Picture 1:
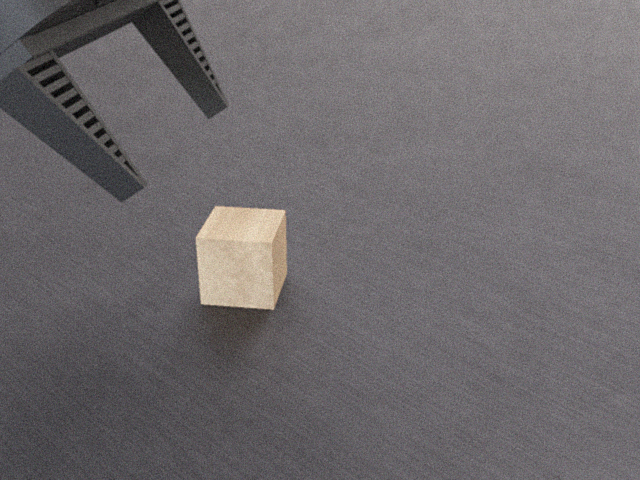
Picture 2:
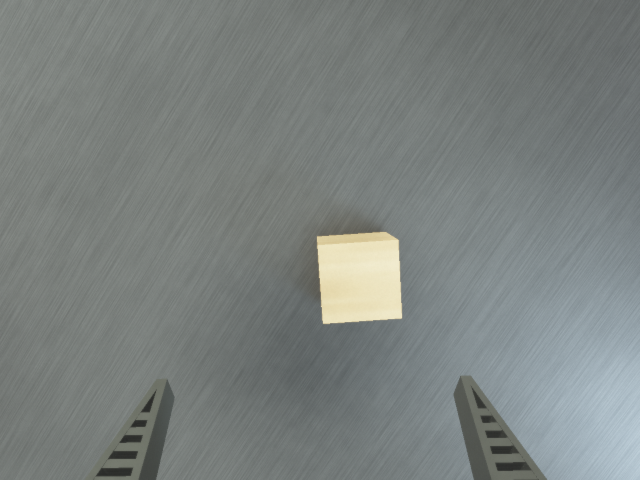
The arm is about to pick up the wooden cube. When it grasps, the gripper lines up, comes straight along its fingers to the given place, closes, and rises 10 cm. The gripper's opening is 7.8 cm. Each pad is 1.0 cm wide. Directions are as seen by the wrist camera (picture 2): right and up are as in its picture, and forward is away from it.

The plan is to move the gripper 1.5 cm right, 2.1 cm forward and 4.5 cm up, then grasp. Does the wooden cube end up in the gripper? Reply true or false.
true
